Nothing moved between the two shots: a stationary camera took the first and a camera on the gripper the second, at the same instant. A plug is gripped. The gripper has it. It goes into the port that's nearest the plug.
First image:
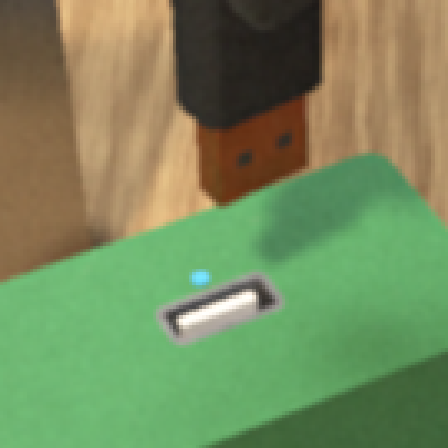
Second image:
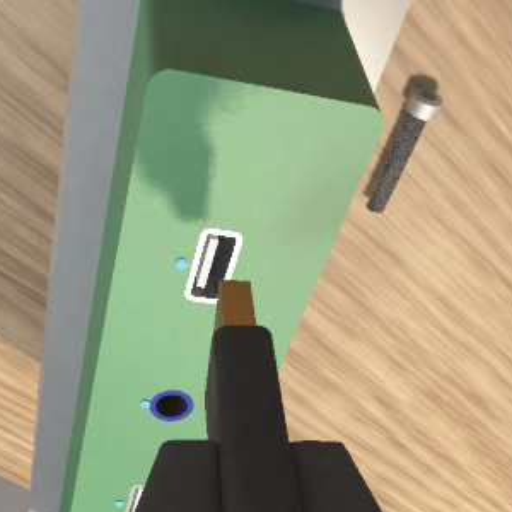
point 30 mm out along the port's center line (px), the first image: [205, 109]
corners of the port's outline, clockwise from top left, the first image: [161, 313], [258, 276], [278, 303], [180, 341]
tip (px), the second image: [230, 313]
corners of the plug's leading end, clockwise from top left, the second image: [219, 278], [250, 279], [240, 344], [211, 344]
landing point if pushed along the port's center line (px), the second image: [221, 241]
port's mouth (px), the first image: [220, 308]

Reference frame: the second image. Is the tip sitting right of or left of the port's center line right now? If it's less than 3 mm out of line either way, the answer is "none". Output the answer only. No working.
none

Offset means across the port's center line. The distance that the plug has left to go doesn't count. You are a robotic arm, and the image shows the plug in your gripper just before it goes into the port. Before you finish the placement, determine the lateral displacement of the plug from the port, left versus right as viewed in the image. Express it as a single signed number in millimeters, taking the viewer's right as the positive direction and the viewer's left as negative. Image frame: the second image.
+1.9 mm

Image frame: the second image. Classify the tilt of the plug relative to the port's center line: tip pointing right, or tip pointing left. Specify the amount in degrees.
1° right
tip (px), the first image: [254, 179]
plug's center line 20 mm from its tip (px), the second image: [241, 407]
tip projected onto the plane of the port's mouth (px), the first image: [260, 293]
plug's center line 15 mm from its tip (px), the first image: [250, 70]

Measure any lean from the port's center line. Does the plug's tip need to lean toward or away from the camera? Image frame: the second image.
It needs to lean toward the camera.

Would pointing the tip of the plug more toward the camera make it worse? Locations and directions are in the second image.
No
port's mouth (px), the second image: [212, 267]
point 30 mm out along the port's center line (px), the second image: [227, 395]

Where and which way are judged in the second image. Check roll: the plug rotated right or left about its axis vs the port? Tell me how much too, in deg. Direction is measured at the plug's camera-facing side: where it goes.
9° left

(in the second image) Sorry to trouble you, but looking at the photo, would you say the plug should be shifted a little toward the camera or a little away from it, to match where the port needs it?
away

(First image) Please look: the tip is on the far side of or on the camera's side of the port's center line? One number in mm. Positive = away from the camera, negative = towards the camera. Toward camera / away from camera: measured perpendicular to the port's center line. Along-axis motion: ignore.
2.0
